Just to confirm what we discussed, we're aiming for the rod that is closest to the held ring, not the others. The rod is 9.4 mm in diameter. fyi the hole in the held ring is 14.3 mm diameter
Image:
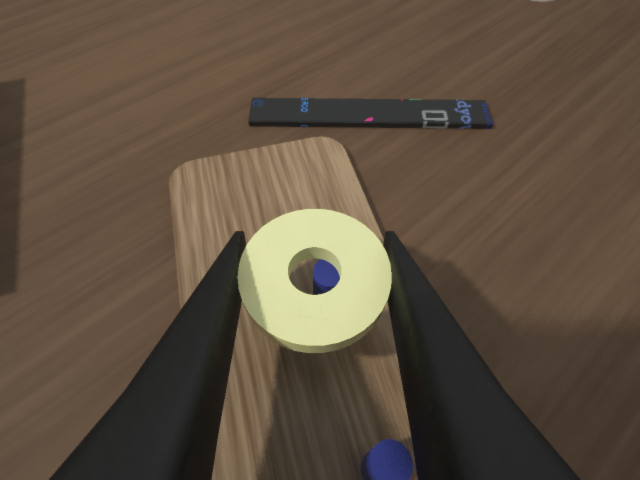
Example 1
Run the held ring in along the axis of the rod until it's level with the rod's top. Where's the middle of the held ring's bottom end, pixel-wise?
[314, 282]
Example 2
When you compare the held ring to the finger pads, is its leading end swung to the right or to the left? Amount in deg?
0°
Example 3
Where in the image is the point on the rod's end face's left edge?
[312, 271]
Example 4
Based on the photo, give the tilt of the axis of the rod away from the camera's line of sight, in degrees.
28
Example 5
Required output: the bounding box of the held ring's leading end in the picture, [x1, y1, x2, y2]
[241, 221, 388, 352]
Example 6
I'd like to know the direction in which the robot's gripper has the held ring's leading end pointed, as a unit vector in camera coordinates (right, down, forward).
[0.00, 0.55, 0.84]
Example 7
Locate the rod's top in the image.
[329, 271]
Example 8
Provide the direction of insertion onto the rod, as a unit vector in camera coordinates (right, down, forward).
[0.00, 0.55, 0.84]
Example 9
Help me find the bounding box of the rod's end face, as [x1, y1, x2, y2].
[312, 257, 345, 286]
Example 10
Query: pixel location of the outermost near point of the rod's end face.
[328, 286]
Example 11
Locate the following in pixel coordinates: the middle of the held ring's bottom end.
[314, 280]
